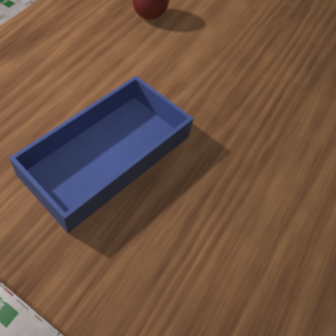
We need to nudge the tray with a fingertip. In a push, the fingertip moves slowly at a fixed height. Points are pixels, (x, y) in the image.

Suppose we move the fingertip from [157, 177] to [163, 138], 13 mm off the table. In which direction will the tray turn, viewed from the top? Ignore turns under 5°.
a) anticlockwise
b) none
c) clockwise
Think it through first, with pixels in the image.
In the image, it goes mostly up.
The center of mass is at [105, 149].
The push's line passes right of the center of mass.
Pushing up, right of the center of mass, turns it counterclockwise.
Answer: a
